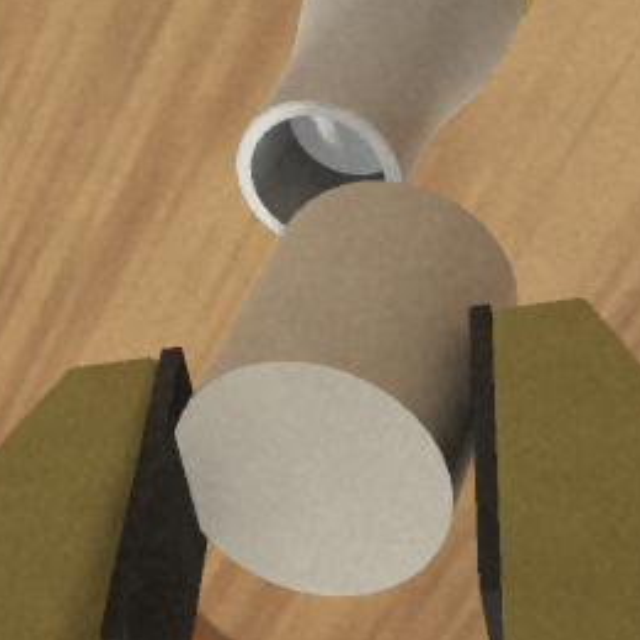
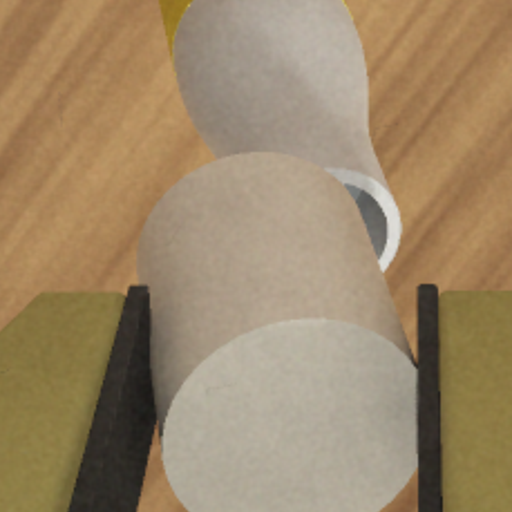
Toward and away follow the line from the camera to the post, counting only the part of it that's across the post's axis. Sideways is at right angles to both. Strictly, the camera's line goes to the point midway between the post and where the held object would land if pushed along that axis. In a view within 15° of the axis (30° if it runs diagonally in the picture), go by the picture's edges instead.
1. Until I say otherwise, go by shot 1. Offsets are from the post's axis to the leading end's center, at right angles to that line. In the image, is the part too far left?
No

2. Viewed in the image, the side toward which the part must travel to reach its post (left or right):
Left
